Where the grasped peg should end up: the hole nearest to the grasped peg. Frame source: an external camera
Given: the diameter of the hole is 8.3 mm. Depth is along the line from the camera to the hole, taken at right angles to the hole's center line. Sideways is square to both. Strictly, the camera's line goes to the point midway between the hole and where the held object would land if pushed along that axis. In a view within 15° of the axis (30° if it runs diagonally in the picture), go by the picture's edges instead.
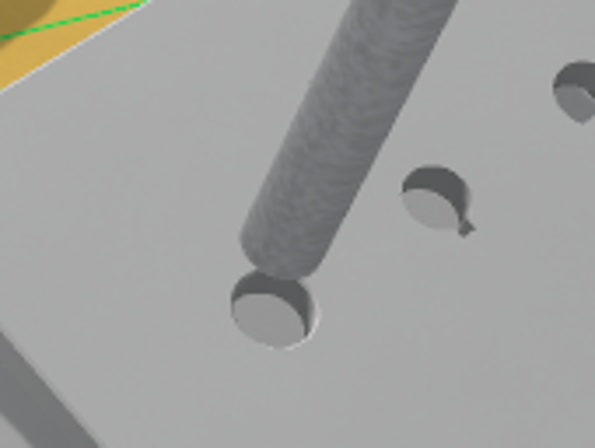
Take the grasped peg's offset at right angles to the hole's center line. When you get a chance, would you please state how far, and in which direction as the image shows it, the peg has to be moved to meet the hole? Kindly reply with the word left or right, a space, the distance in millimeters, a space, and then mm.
right 2.1 mm
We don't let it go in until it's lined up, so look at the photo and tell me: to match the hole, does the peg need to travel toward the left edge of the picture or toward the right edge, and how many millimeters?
Toward the right edge, 2.1 mm
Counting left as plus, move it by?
-2.1 mm
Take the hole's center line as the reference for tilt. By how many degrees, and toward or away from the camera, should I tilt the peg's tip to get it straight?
5.6 degrees, away from the camera.
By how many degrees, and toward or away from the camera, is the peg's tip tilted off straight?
5.6 degrees, toward the camera.
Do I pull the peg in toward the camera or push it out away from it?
Push it out away from the camera, 2.0 mm.
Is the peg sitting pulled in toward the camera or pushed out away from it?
Pulled in toward the camera, 2.0 mm.
